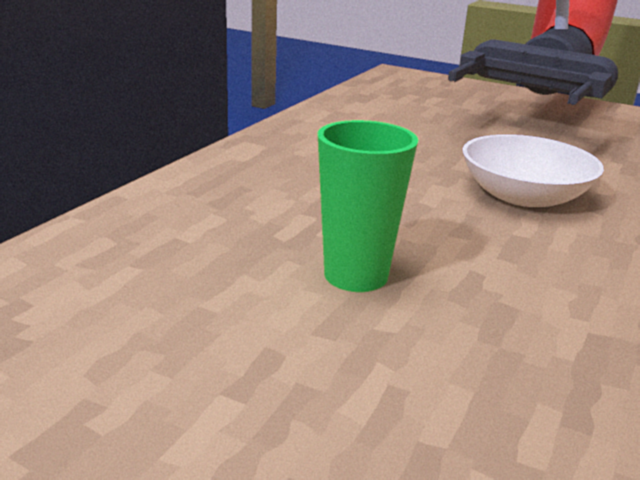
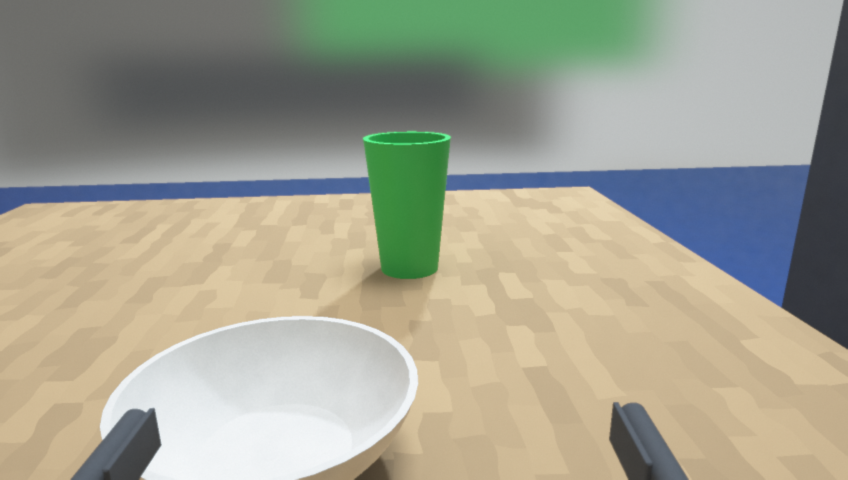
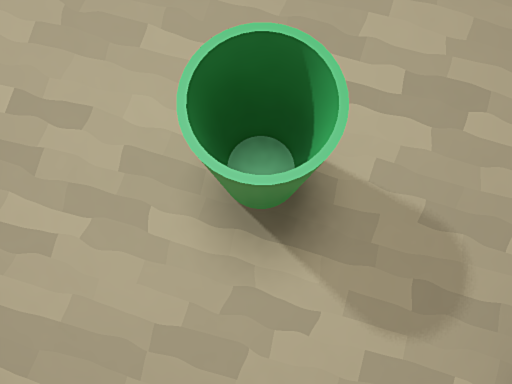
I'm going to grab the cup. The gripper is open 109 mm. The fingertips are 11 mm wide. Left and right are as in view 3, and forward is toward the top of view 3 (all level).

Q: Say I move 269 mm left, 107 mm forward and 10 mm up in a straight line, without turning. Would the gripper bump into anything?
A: No
